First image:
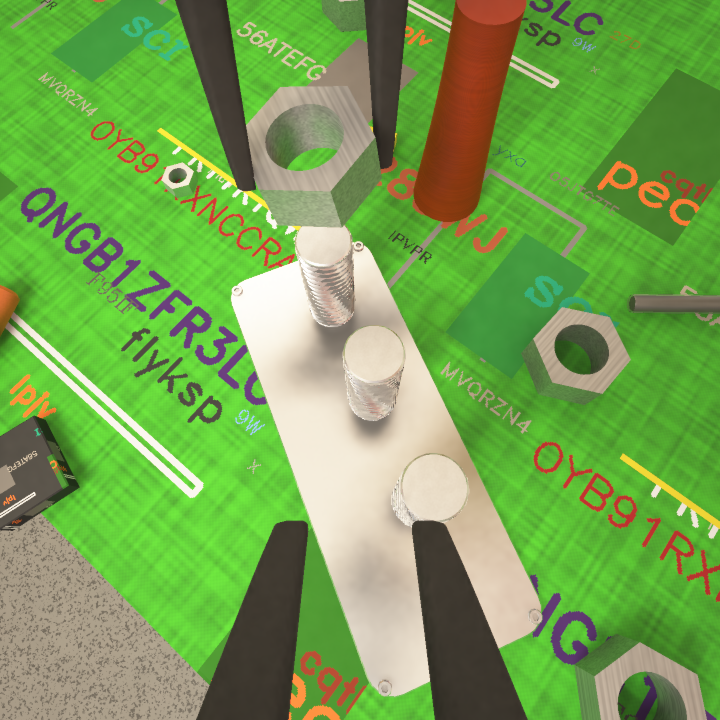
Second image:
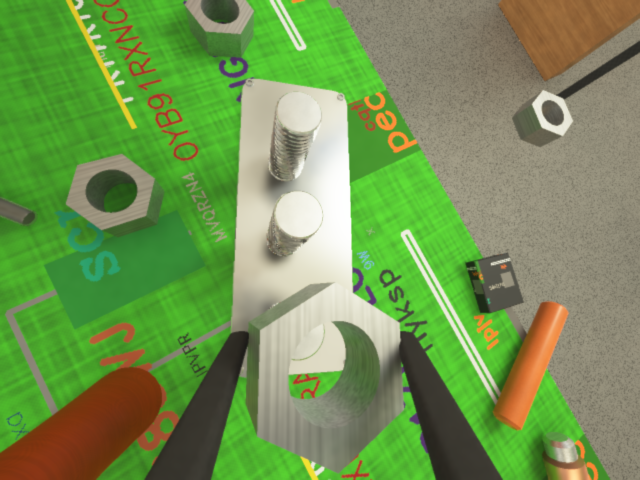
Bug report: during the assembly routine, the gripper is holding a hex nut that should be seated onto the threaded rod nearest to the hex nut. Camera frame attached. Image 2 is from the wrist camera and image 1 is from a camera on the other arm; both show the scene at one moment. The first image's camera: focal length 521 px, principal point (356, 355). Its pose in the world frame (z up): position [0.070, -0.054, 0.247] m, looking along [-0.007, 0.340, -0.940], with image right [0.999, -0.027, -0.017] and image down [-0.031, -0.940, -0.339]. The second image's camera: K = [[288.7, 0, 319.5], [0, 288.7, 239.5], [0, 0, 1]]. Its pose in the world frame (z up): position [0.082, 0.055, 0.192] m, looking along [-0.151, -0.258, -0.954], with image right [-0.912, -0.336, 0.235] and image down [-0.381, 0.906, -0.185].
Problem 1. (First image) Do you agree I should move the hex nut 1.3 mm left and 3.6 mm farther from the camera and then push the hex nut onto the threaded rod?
Not yet. That move goes the wrong way. Swing the hex nut's tail end 8 degrees right, pivoting on its leading end. Shift the hex nut 1.3 mm left and 3.6 mm closer to the camera. Then push it straight on.
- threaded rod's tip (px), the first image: (323, 240)
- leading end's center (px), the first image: (318, 177)
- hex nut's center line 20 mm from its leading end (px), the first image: (304, 137)
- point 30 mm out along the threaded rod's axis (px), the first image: (316, 193)
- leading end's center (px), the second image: (309, 355)
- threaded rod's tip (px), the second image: (299, 332)
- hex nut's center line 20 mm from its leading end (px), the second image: (336, 372)
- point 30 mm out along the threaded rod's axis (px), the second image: (314, 343)
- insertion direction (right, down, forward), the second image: [-0.23, 0.18, 0.95]
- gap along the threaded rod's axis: 33.3 mm
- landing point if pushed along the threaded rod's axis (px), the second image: (294, 340)
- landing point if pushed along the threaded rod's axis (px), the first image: (325, 232)
